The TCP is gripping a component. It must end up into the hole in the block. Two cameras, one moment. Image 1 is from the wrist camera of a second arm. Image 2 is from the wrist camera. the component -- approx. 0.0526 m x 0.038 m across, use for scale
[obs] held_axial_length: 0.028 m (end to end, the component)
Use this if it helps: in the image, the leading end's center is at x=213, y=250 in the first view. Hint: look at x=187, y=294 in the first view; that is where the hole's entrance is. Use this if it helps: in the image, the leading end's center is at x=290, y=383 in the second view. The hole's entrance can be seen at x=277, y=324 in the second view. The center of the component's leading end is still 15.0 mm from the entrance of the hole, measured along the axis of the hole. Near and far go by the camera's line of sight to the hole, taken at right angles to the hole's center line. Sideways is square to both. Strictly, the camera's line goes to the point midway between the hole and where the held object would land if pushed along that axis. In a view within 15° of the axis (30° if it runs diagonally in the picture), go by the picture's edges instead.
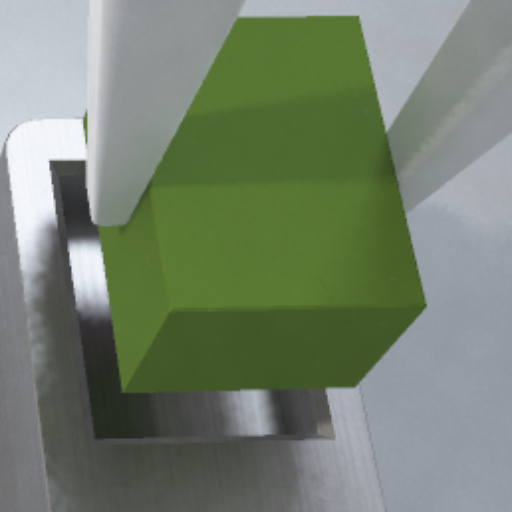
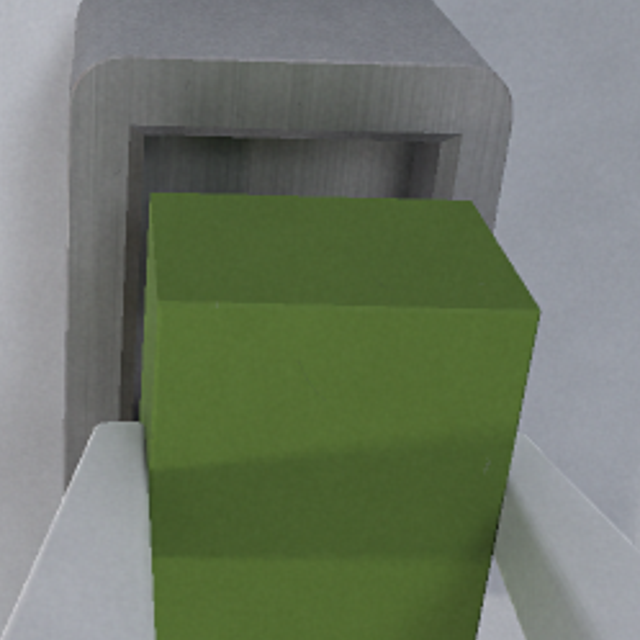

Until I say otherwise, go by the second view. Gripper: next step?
It's lined up and straight, so guide it straight in.
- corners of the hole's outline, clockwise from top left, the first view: x=60, y=169, x=269, y=165, x=322, y=428, x=97, y=434
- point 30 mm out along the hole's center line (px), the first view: x=242, y=200
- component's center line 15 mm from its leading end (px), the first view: x=242, y=201
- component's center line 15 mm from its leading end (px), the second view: x=307, y=453
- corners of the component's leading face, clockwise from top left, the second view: x=153, y=194, x=466, y=202, x=410, y=549, x=137, y=542
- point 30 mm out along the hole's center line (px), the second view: x=308, y=452
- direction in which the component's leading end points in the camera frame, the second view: [0.00, -0.42, 0.91]
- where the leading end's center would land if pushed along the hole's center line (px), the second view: x=276, y=325
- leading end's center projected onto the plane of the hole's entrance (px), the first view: x=186, y=295
